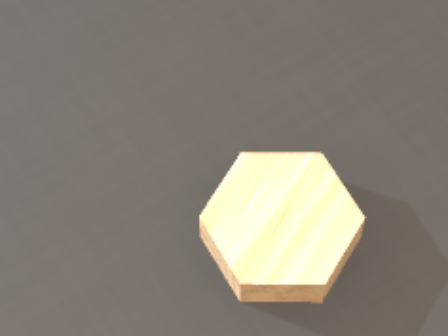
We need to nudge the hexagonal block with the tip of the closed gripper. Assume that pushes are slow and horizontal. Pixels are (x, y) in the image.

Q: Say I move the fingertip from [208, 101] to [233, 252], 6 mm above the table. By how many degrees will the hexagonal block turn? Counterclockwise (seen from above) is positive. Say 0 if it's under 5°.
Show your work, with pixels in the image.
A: In the image, it goes mostly down.
The center of mass is at [281, 227].
The push's line passes left of the center of mass.
Pushing down, left of the center of mass, turns it counterclockwise.
Answer: 41
